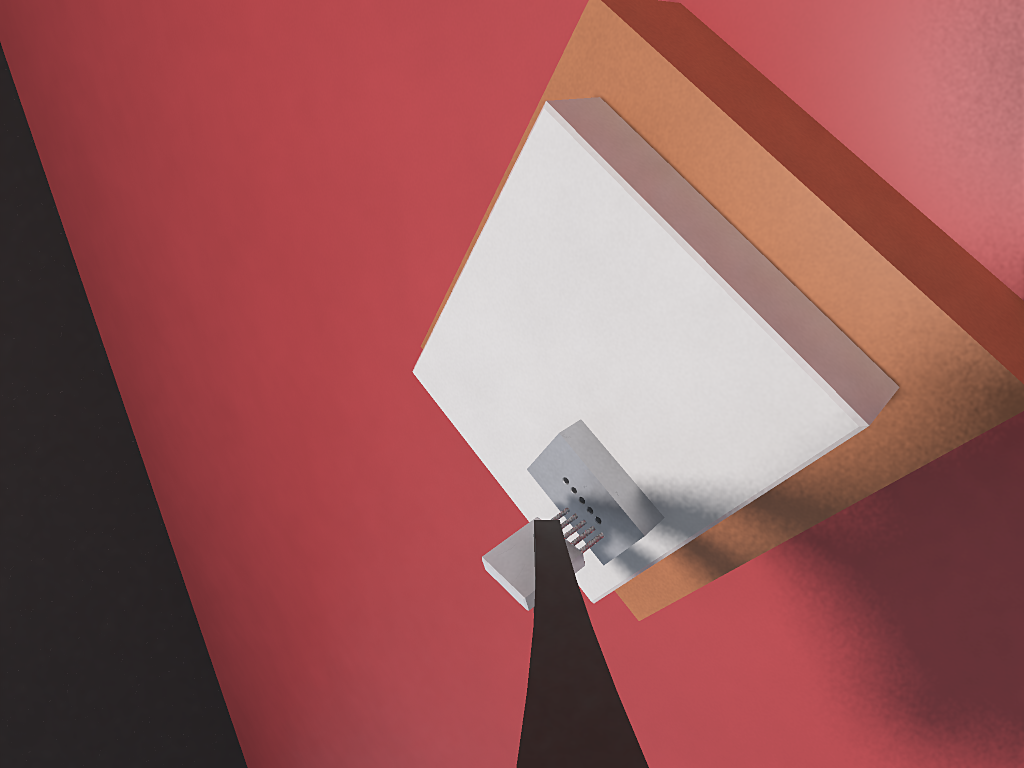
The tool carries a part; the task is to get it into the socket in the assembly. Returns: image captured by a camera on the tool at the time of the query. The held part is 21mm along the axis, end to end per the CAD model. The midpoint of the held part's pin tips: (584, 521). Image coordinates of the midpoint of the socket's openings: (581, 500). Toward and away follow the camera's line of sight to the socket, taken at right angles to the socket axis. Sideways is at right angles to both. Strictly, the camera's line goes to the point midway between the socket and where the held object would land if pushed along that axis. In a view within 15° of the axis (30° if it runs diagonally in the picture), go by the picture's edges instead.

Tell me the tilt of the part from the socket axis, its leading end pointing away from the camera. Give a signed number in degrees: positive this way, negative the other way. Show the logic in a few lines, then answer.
If it were straight, the part would be seen about 50° from end-on
It's seen about 67° from end-on
Its back end leans 67 - 50 = 17° away from the camera, so its leading end points towards the camera
Final answer: -17

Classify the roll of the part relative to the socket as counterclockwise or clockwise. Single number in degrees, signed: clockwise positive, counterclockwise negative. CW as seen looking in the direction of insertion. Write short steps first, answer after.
Across its leading end, its midline runs from (566, 508) to (604, 535)
Matched to the socket, that would run from (567, 499) to (602, 544)
So it's rolled about 37° counterclockwise
Final answer: -37

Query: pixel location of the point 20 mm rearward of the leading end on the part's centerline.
(506, 581)

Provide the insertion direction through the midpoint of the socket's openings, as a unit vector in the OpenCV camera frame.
[0.68, -0.34, 0.65]

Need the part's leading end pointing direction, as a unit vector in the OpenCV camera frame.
[0.78, -0.47, 0.42]

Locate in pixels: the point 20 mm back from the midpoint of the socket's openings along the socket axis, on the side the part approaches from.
(515, 551)

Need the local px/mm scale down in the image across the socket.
5.0

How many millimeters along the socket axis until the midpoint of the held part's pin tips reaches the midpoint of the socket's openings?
2.6 mm

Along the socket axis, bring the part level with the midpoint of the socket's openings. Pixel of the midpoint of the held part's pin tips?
(592, 515)
